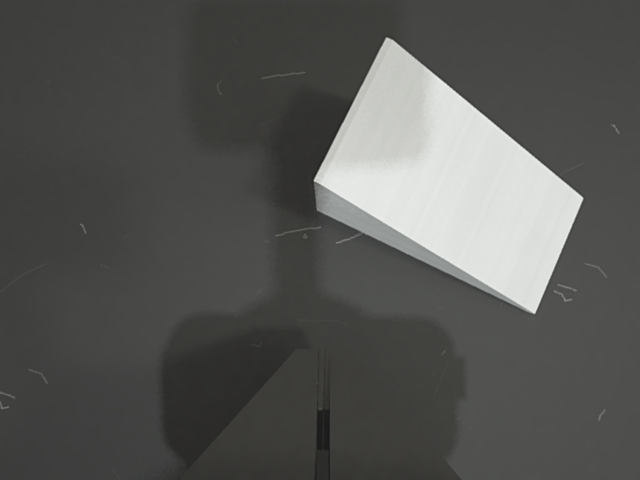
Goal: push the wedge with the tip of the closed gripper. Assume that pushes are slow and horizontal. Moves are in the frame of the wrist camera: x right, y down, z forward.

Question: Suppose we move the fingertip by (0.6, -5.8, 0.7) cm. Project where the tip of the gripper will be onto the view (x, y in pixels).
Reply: (342, 186)

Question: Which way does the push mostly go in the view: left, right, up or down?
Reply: up

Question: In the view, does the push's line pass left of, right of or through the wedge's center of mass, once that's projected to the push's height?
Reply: Left of it

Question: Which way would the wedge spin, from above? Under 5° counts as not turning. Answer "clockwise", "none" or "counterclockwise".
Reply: clockwise
